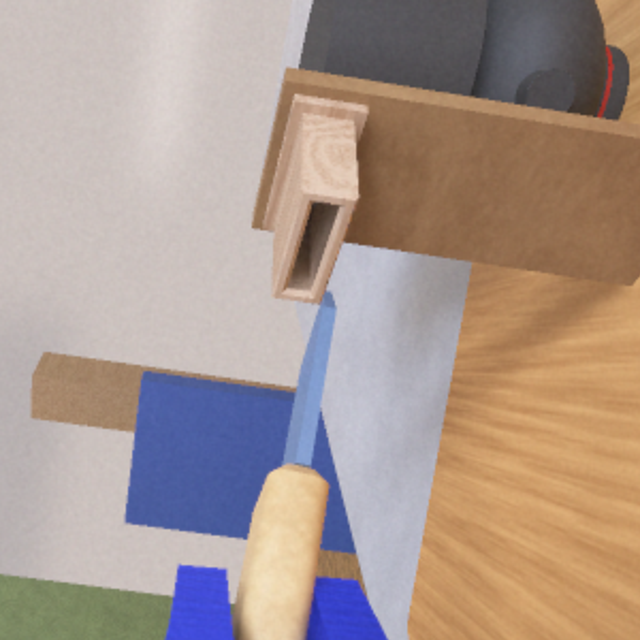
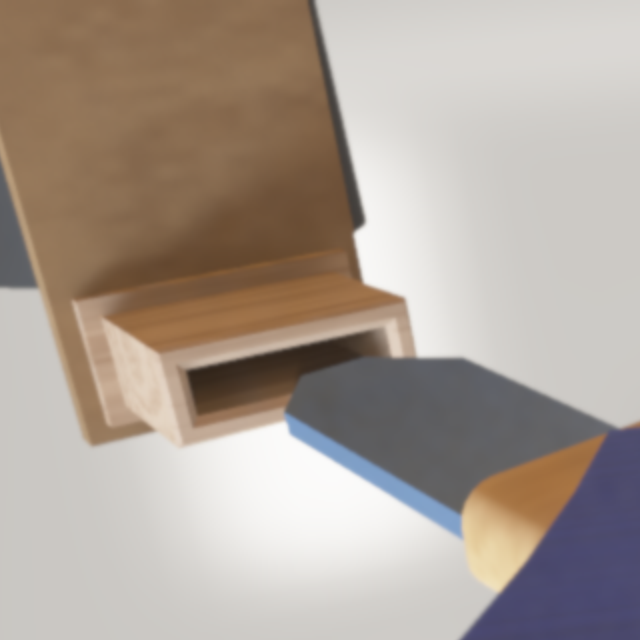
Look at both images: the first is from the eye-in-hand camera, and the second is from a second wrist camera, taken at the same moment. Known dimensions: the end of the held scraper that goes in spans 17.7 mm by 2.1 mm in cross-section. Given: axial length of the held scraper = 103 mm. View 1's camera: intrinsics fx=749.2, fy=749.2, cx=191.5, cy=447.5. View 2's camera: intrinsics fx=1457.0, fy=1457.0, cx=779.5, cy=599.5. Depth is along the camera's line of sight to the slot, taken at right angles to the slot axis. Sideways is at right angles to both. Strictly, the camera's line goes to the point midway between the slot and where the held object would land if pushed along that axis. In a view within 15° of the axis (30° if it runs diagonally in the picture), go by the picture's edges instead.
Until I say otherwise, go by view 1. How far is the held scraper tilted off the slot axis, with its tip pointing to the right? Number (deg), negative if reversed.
9

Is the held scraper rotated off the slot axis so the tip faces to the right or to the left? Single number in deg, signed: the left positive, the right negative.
-9

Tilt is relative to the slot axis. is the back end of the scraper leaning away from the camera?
yes

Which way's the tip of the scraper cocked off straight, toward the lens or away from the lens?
Toward

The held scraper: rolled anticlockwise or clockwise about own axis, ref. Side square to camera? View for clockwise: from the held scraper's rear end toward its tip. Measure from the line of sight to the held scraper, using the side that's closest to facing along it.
clockwise

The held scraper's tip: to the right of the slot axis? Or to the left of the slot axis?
right

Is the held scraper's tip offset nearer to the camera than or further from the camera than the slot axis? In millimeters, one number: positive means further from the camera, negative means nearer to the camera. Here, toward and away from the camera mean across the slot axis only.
0.6

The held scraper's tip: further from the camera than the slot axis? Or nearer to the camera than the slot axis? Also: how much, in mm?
further, 0.6 mm
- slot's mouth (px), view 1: [311, 252]
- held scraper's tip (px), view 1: [324, 302]
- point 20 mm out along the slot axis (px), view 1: [312, 333]
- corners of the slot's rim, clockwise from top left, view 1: [313, 204], [340, 209], [310, 295], [286, 291]
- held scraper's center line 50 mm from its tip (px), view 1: [275, 576]
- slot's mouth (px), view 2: [296, 371]
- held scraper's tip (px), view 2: [334, 371]
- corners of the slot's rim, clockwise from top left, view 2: [187, 371], [388, 327], [397, 371], [199, 418]
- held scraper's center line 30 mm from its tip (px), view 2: [518, 467]
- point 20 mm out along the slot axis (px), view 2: [368, 409]
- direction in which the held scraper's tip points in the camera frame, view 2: [-0.68, -0.35, 0.64]
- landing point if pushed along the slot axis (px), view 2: [292, 350]
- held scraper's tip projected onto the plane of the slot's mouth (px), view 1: [323, 254]

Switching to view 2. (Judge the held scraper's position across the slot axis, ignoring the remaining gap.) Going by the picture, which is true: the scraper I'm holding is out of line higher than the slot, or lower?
higher

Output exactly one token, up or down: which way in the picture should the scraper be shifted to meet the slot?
down
